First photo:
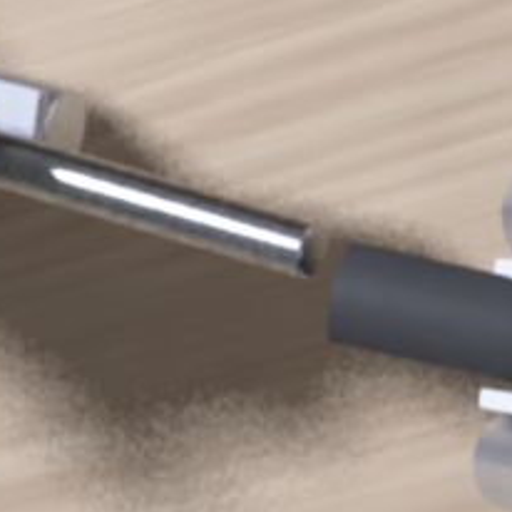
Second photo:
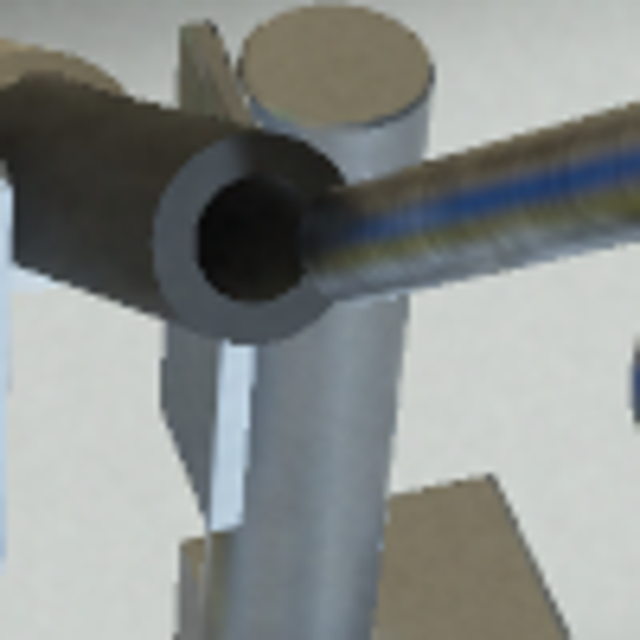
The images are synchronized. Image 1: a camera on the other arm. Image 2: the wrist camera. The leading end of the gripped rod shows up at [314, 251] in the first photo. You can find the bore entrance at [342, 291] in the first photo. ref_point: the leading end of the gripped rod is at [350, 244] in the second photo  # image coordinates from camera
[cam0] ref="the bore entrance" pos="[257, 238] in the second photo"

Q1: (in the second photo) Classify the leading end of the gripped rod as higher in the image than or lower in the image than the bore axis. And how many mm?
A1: 1.0 mm higher
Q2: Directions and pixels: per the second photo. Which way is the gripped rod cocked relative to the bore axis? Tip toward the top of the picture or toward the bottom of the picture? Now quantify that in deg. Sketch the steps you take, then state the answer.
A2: Tip at [350, 244]
20 mm back along its center line: [547, 194]
If it were straight, that would be at [536, 298]
The difference has a component of 102.6 px toward the top of the picture
At about 23.22 px/mm, that's 102.6 / 23.22 = 4.4 mm
Its back end leans asin(4.4 / 20) = 13° that way, so its tip points toward the bottom of the picture
Answer: 13 degrees down
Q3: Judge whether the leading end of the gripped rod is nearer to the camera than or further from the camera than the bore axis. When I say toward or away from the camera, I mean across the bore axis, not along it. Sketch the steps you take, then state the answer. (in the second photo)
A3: The second photo: tip at [350, 244], bore at [257, 238]
The first photo: tip at [314, 251], bore at [342, 291]
Let g be the gap along the axis, d the offset away from the second photo's camera, and s the offset downward in the second photo
s ≈ -1.0 mm
In the second photo it looks 4.2 mm out along the axis: 0.39 g + 0.92 d + 0.01 s = 4.2
In the first photo it looks 3.6 mm out along the axis: 0.98 g + 0.09 d + 0.18 s = 3.6
Solving: g = 3.6 mm, d = 3.1 mm
Answer: Further
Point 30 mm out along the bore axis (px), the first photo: [44, 223]
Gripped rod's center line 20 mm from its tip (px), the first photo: [137, 199]
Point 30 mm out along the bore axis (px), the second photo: [534, 323]
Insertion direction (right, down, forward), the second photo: [-0.59, -0.06, 0.80]
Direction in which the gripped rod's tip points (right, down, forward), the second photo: [-0.61, 0.16, 0.78]
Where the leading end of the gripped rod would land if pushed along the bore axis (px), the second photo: [321, 235]
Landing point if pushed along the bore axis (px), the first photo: [349, 259]
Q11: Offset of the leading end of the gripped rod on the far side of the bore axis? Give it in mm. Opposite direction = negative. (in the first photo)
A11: -0.5
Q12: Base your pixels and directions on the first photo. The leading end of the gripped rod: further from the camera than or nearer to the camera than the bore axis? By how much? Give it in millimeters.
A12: 0.5 mm nearer
